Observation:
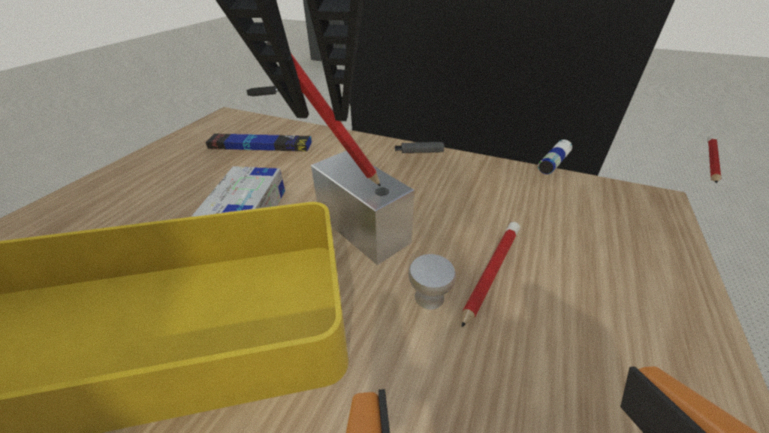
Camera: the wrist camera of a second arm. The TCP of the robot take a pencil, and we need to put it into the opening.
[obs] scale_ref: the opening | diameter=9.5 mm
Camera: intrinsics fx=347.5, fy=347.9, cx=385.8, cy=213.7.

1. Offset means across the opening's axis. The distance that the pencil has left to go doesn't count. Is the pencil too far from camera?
Yes
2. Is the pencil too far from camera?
Yes
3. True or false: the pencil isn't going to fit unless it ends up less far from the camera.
True
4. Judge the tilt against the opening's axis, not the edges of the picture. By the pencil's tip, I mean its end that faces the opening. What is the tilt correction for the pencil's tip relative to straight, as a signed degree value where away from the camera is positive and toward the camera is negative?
+4.4°
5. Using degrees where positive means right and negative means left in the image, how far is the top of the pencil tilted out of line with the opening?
-31.5°
